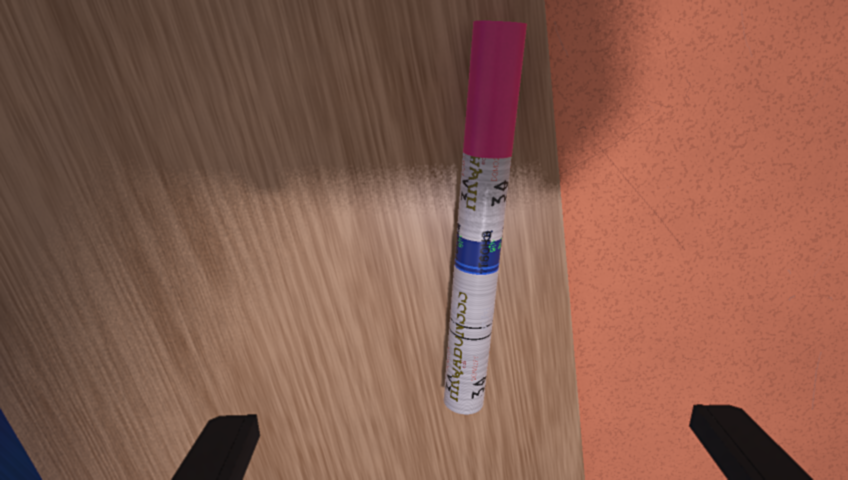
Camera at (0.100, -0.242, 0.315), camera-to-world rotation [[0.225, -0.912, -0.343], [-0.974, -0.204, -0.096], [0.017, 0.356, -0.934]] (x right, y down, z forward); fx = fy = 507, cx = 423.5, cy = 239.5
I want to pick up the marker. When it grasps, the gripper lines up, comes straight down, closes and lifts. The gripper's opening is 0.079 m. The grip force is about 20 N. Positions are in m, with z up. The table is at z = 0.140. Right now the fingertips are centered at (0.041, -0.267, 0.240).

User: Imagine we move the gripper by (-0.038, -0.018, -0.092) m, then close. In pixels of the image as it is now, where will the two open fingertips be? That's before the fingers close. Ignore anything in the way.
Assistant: (365, 342) and (571, 338)

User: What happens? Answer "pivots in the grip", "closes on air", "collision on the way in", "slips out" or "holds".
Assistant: holds

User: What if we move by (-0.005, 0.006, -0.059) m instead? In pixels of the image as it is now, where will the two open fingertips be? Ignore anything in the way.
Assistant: (292, 295) and (560, 290)

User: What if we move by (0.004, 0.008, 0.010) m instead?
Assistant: (193, 442) and (686, 431)

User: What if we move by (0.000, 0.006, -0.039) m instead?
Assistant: (278, 313) and (589, 307)

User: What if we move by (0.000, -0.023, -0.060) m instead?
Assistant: (395, 297) and (660, 292)

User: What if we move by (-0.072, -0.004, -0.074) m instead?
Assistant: (304, 439) and (519, 434)

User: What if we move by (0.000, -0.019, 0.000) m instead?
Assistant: (359, 440) and (780, 431)
